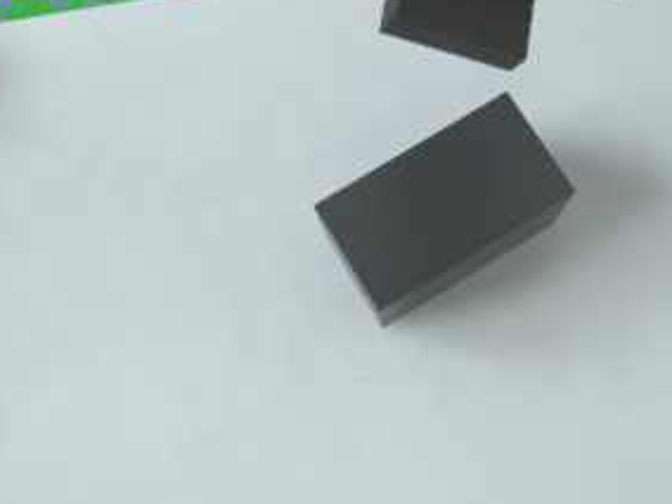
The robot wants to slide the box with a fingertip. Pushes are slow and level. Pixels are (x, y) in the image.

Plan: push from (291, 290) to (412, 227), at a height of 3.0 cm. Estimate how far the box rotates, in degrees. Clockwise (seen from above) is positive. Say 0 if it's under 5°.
0

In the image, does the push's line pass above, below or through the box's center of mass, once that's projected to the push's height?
Through it

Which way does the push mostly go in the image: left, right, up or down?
right
